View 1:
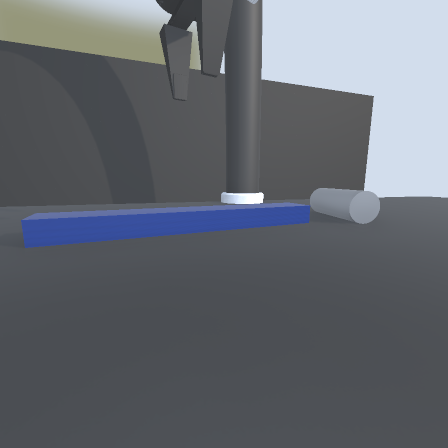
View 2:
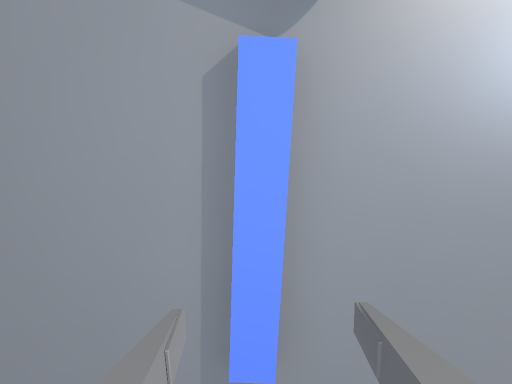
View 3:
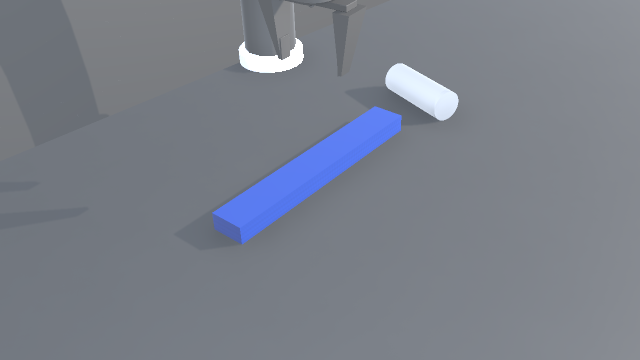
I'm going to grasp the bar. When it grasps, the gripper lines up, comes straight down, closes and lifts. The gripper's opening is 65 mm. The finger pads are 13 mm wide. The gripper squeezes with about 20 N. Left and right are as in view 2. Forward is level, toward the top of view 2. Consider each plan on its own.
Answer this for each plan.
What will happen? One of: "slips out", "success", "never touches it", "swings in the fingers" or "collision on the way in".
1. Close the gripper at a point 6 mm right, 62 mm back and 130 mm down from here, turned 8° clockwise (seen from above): collision on the way in
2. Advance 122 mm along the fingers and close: success
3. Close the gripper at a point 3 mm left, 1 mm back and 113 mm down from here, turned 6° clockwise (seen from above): success
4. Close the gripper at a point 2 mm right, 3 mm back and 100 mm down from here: never touches it
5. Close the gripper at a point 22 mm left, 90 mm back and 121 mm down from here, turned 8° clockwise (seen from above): collision on the way in
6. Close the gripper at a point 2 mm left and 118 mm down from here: success
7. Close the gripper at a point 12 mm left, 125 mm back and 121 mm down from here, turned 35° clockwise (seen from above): slips out
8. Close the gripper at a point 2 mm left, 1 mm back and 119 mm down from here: success
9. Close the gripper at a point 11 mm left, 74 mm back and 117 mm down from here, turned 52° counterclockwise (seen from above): collision on the way in
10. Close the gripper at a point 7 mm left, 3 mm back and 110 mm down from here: success
